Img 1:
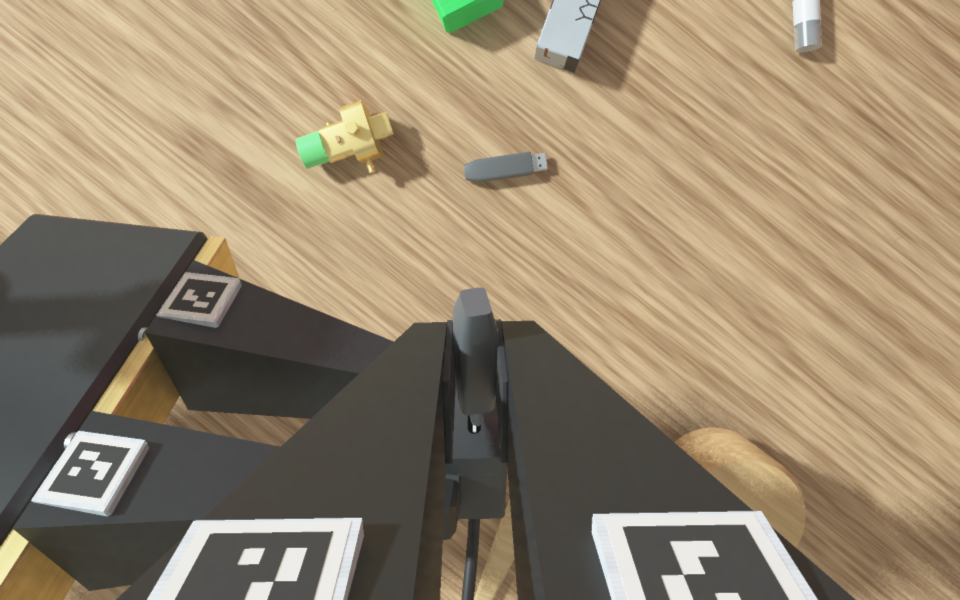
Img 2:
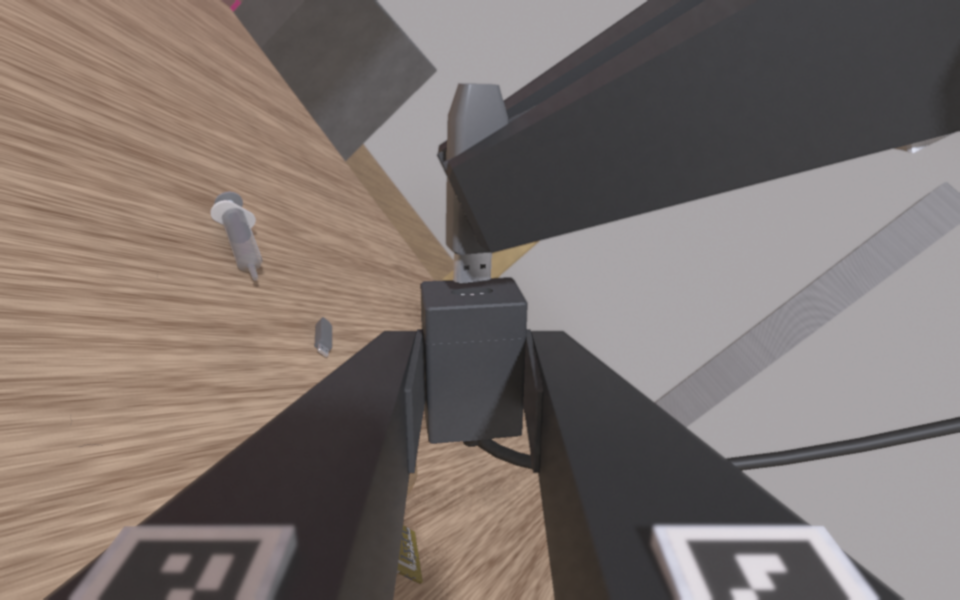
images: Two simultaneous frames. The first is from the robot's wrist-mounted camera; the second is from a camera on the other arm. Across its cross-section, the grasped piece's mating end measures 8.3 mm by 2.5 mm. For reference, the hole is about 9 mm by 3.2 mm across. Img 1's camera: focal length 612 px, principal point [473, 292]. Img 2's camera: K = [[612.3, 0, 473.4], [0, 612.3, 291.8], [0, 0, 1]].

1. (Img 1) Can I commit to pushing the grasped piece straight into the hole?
Not yet. Turn the grasped piece 12° clockwise, as seen from its tail end. Then push it straight in.

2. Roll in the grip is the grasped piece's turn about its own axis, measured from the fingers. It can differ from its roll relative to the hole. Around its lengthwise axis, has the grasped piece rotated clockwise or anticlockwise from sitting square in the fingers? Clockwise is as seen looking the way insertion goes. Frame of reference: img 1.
anticlockwise

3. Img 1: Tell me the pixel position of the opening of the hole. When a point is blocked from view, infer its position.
[474, 417]

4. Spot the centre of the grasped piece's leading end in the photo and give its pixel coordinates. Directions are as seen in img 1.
[474, 411]

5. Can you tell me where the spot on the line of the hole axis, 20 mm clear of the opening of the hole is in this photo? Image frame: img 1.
[473, 366]

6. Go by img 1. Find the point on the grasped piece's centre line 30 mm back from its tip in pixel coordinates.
[475, 332]

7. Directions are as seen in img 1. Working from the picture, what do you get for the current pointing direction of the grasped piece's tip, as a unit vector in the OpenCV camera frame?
[-0.01, 0.68, 0.74]

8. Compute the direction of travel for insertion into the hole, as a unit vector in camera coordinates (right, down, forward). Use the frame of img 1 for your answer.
[0.01, 0.70, 0.72]

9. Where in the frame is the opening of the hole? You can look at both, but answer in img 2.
[472, 291]

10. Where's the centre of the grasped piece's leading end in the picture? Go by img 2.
[472, 280]

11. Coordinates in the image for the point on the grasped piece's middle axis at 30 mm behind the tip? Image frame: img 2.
[476, 134]

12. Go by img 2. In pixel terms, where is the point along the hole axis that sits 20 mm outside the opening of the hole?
[472, 199]

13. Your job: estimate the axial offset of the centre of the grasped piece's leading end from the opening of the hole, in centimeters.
0.26 cm

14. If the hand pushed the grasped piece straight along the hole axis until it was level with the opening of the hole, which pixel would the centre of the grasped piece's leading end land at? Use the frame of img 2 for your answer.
[472, 291]

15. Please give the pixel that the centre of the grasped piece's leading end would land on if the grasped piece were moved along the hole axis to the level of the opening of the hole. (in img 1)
[474, 417]
